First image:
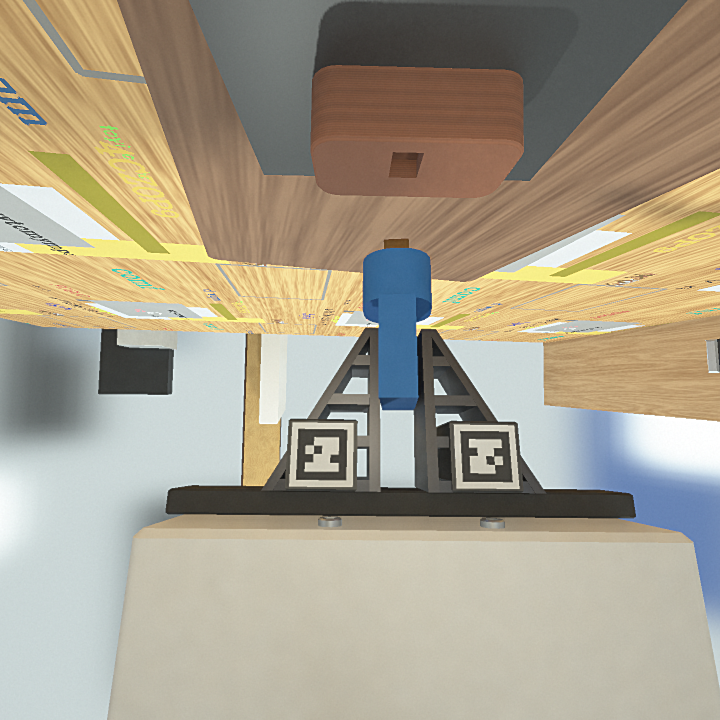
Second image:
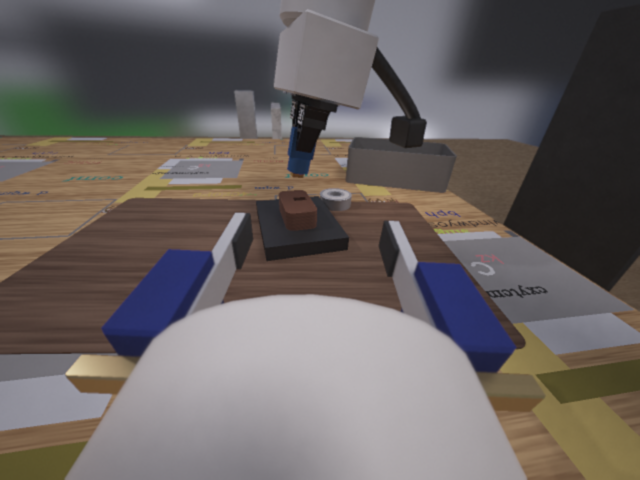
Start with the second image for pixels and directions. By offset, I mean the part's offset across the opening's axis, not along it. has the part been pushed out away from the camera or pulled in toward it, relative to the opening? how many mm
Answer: pushed out away from the camera, 1.6 mm
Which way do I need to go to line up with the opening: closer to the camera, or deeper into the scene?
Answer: Closer to the camera.
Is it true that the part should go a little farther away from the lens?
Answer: No
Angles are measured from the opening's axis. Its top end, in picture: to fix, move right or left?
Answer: left
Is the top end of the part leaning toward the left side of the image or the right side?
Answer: Right side
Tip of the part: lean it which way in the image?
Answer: Right
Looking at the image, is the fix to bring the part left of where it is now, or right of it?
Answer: The fix is to bring it right.
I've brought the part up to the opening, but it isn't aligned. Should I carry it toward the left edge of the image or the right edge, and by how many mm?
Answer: The right edge, 3.2 mm
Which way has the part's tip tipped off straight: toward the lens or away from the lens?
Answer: Toward the lens, by 2°.
